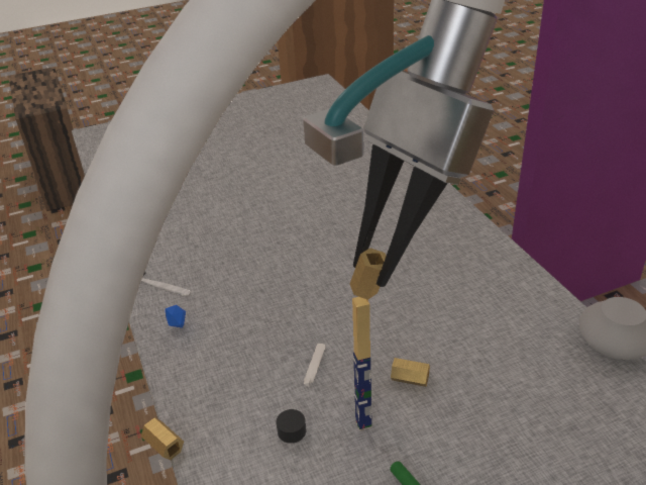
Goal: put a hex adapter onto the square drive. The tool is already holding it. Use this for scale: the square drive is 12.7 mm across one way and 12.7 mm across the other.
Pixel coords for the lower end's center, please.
(363, 288)
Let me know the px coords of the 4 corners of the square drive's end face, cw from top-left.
(353, 297), (364, 294), (368, 302), (357, 304)
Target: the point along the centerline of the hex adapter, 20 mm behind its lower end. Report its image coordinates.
(369, 273)
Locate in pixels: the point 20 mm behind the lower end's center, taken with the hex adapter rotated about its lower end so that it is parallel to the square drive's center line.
(363, 271)
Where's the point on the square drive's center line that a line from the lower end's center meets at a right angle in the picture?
(360, 288)
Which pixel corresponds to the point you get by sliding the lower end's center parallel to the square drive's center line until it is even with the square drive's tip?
(363, 300)
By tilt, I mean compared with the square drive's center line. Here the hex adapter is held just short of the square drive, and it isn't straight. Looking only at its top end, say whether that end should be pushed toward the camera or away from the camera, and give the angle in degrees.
Away from the camera, 7°
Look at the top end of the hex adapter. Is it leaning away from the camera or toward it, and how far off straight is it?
Toward the camera, 7 degrees
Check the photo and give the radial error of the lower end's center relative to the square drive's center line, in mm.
2 mm
